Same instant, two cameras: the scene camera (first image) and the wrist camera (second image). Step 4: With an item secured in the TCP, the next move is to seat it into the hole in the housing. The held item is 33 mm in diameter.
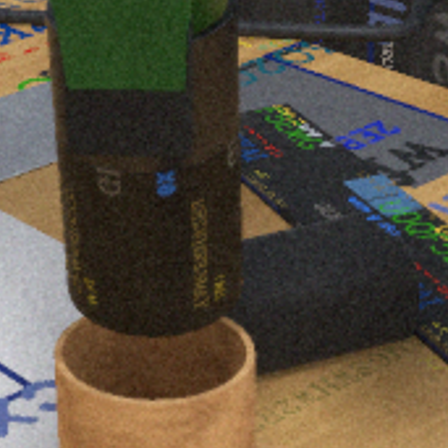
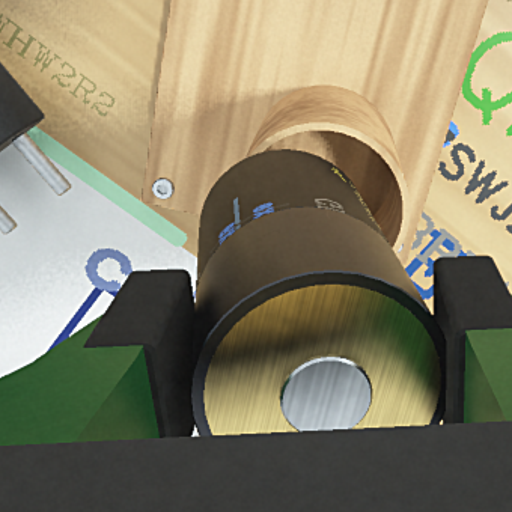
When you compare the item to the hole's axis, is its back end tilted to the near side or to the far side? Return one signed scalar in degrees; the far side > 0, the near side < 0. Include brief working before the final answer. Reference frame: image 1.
Tip at [154, 283]
20 mm back along its center line: [150, 197]
If it were straight, that would be at [152, 189]
The difference has a component of 7.0 px to the near side
At about 2.36 px/mm, that's 7.0 / 2.36 = 3.0 mm
Its back end leans asin(3.0 / 20) = 9° that way, so its tip points to the far side
Final answer: -9

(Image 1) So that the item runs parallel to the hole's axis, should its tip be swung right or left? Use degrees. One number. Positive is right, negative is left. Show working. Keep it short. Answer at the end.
Tip at [154, 283]
20 mm back along its center line: [150, 197]
If it were straight, that would be at [152, 189]
The difference has a component of 2.1 px left
At about 5.46 px/mm, that's 2.1 / 5.46 = 0.4 mm
Its back end leans asin(0.4 / 20) = 1° that way, so its tip points right
Final answer: -1

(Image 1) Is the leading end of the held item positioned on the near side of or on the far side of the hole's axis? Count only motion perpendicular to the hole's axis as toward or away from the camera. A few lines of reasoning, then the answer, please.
Image 1: tip at [154, 283], hole at [153, 350]
Image 2: tip at [284, 231], hole at [321, 212]
Let g be the gap along the axis, d the offset away from image 1's camera, and s the offset to the right in image 1
s ≈ 0.5 mm
In image 1 it looks 12.5 mm out along the axis: 0.86 g + 0.51 d = 12.5
In image 2 it looks -6.9 mm across the axis (right is positive): -0.97 d - 0.24 s = -6.9
Solving: g = 10.4 mm, d = 7.0 mm
Final answer: far side
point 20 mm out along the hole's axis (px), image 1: [151, 256]
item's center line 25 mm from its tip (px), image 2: [297, 281]
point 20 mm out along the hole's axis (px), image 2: [318, 246]
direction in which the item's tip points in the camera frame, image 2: [-0.19, -0.41, 0.89]
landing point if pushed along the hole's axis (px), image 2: [287, 214]
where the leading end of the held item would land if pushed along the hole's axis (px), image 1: [155, 331]
